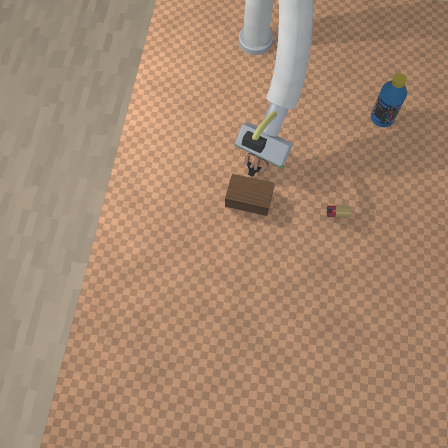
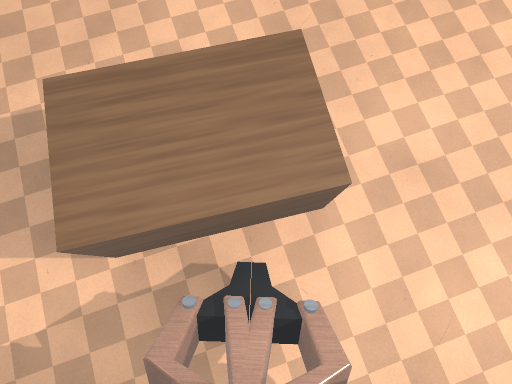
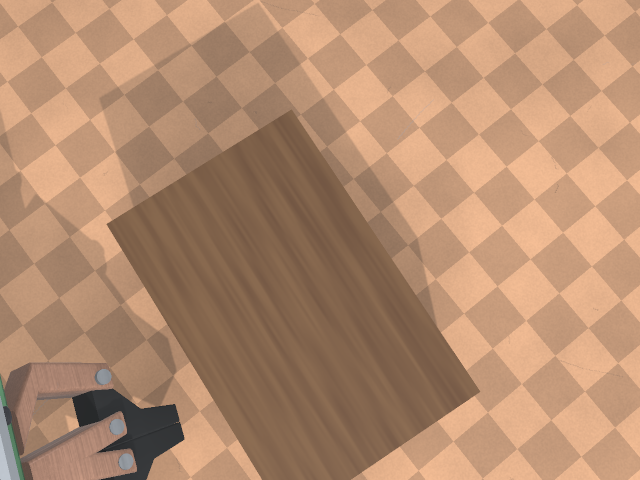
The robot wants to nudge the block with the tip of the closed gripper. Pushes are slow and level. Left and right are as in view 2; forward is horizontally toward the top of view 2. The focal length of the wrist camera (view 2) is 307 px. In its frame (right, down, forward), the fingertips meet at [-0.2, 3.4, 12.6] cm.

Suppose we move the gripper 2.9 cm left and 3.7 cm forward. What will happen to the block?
It slides, and turns clockwise by about 20° (seen from above).

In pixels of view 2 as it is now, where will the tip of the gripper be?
[186, 187]

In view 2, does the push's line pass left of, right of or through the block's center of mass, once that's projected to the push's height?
Left of it

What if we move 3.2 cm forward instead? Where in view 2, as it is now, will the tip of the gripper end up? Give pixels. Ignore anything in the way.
[251, 199]

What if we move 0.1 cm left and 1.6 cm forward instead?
[248, 236]
